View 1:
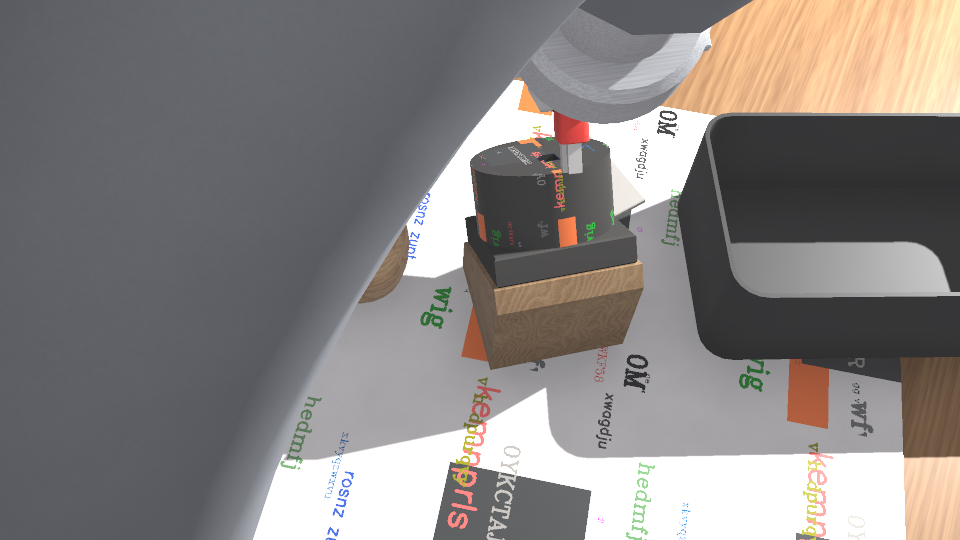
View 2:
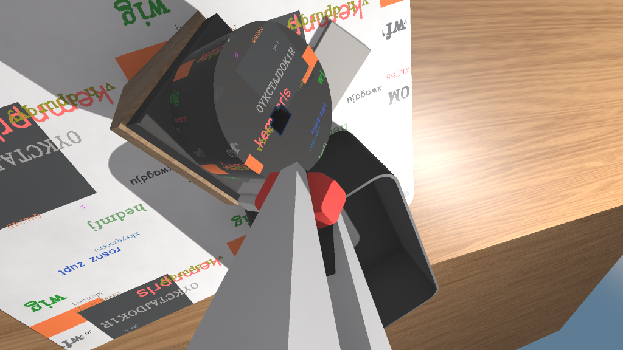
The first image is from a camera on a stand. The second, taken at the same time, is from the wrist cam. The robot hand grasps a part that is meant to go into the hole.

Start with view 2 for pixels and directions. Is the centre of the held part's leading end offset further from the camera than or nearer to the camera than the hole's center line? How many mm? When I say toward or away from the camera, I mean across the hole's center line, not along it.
nearer, 23.8 mm
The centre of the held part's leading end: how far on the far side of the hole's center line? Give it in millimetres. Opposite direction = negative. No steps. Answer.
-23.8
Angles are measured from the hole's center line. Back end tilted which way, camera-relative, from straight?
Away from the camera.
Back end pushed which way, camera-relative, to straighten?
Toward the camera.
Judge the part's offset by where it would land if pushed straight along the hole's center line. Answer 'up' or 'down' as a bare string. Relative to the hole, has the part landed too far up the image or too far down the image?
down
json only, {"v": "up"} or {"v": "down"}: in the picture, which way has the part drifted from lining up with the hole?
{"v": "down"}
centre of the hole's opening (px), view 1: (549, 157)
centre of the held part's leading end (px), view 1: (573, 170)
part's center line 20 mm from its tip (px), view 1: (571, 130)
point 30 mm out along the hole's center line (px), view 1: (544, 100)
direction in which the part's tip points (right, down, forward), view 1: [0.08, 0.94, 0.34]
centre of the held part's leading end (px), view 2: (248, 194)
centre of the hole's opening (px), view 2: (281, 119)
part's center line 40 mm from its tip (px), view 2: (322, 200)
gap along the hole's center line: 3.1 mm
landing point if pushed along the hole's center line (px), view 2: (244, 194)
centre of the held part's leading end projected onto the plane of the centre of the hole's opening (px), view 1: (573, 177)
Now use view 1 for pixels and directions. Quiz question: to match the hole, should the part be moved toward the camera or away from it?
Away from it
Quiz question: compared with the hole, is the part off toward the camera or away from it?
Toward it
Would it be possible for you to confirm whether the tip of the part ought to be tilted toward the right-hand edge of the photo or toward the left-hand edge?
It ought to be tilted toward the right-hand edge.
